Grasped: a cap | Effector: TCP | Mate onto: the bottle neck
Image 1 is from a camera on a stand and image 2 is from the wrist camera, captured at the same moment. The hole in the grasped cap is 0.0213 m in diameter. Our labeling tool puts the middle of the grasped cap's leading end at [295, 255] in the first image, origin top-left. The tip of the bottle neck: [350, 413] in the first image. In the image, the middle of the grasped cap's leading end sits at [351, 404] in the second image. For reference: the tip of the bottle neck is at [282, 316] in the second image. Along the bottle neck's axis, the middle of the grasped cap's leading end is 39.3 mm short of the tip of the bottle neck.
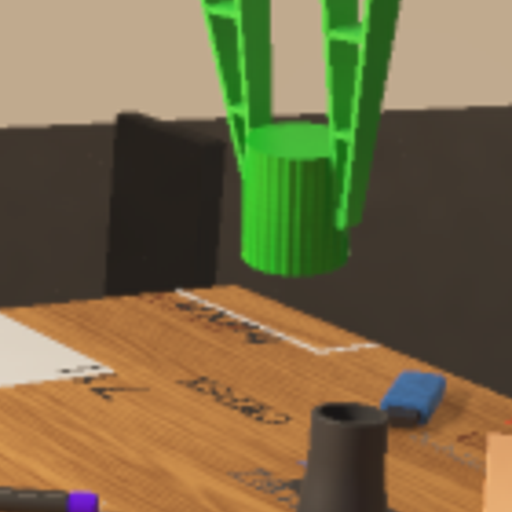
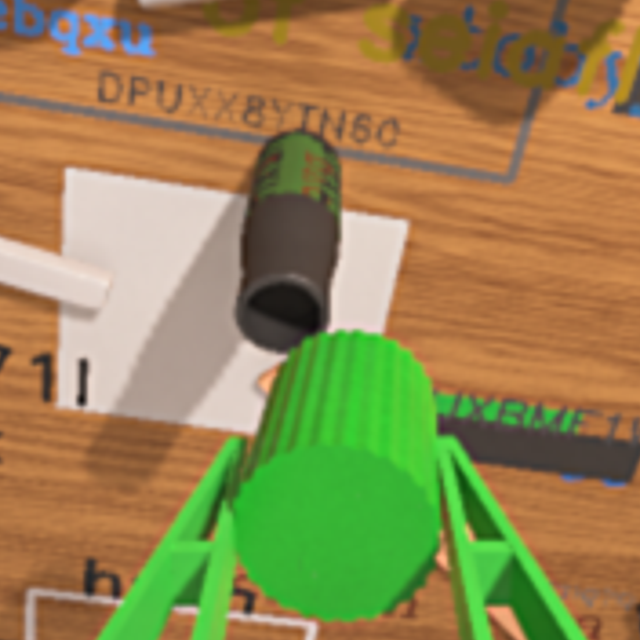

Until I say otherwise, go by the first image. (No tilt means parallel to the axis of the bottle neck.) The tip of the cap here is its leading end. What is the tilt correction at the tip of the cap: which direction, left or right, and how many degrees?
Left, 3°
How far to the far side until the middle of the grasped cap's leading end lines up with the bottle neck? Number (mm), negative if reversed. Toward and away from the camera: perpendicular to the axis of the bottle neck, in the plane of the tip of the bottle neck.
-1.3
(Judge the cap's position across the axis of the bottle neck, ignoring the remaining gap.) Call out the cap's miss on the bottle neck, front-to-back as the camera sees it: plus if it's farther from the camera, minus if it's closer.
+1.3 mm
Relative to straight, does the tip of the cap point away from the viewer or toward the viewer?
away
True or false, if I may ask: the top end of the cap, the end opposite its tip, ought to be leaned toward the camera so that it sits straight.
False
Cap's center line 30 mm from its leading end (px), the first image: [298, 142]
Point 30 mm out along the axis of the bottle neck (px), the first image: [360, 298]
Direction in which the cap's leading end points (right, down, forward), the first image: [-0.04, 0.93, 0.36]
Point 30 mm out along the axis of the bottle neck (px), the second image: [272, 415]
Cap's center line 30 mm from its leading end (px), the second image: [335, 532]
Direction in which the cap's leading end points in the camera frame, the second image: [0.08, -0.29, 0.95]
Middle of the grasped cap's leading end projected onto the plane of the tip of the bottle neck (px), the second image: [349, 272]
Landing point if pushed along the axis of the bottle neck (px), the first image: [283, 406]
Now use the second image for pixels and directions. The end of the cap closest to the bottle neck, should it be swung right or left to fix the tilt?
It should be swung left.
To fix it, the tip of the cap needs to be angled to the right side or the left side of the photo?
It needs to be angled to the left side.
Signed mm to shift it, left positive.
13.1 mm
